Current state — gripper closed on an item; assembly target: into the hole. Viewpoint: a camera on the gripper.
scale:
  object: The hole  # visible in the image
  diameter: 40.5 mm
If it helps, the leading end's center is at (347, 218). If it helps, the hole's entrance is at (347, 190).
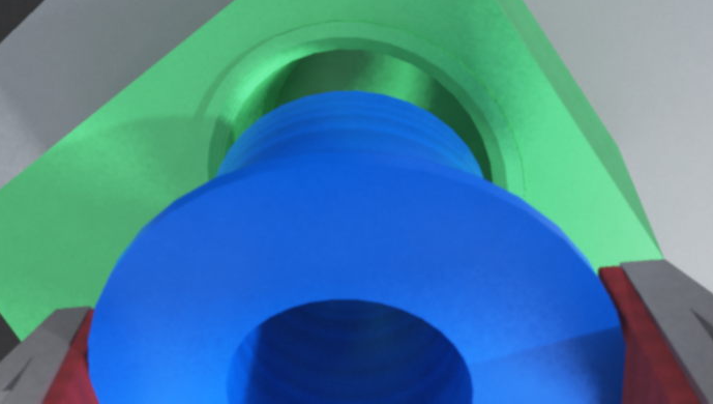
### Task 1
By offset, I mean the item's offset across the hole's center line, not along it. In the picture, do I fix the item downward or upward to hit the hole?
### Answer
Fix it downward in the picture.
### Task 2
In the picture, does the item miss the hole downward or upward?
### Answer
It misses upward in the picture.
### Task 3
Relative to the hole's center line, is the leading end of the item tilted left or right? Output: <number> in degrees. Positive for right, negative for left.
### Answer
-14
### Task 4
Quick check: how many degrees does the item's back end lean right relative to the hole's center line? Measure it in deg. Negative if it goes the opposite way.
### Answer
14
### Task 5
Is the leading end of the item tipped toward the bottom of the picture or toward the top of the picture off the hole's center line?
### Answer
Up
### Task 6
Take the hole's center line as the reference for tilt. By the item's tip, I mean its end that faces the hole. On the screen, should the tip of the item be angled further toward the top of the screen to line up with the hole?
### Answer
No
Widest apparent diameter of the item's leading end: 276 px
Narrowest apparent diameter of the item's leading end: 233 px
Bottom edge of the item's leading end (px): (343, 324)
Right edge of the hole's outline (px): (491, 208)
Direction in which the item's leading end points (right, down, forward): [0.09, -0.46, 0.88]
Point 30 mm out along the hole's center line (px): (279, 289)
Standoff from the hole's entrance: 11.3 mm
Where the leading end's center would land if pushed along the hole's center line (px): (365, 188)
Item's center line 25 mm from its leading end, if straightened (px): (285, 319)
